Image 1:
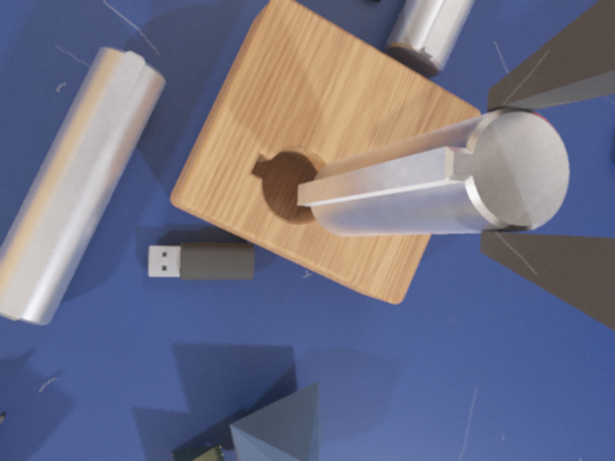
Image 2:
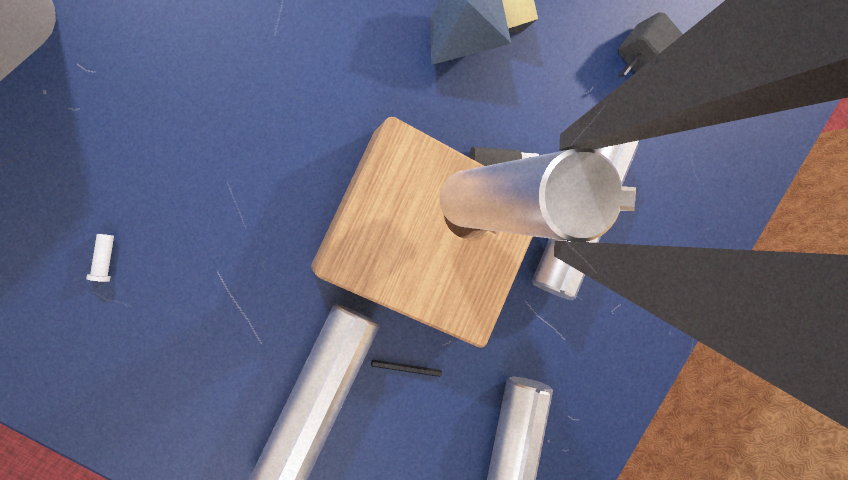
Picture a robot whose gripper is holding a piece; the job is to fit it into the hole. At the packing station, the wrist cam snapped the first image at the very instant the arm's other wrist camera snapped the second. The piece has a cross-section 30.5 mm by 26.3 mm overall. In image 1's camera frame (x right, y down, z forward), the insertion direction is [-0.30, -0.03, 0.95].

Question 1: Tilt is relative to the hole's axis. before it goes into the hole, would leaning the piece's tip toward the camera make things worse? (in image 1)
yes
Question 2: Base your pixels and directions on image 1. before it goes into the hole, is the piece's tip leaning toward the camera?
yes
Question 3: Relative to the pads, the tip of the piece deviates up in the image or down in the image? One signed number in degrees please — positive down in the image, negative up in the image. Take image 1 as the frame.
3
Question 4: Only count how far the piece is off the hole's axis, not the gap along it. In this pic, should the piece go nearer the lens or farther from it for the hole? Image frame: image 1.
Nearer
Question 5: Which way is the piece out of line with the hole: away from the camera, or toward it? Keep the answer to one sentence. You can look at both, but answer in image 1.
It is out of line away from the camera.
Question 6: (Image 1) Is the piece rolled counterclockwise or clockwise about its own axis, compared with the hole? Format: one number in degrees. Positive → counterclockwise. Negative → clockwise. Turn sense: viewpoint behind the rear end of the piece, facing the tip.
22
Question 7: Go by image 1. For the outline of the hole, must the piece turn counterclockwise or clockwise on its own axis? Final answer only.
Clockwise
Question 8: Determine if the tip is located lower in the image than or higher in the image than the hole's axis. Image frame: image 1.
Lower
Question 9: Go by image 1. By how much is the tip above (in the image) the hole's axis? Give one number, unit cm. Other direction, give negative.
-0.62
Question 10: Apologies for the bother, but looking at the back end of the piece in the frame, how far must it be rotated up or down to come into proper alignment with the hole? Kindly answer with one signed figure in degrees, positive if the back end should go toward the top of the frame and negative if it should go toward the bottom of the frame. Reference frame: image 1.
-3°
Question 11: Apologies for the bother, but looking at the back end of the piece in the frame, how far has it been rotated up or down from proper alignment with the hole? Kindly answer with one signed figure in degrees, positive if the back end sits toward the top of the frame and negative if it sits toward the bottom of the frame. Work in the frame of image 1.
+3°
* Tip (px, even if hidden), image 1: (344, 198)
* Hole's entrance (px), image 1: (298, 184)
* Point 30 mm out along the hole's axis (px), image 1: (324, 181)
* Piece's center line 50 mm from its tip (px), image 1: (411, 187)
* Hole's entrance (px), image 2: (470, 212)
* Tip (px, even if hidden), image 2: (465, 198)
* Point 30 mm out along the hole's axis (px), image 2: (493, 209)
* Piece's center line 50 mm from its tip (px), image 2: (510, 197)
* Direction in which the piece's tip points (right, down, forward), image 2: [-0.25, -0.07, 0.97]
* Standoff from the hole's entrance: 2.13 cm
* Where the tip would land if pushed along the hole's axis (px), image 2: (451, 201)
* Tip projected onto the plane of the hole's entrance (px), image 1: (324, 199)
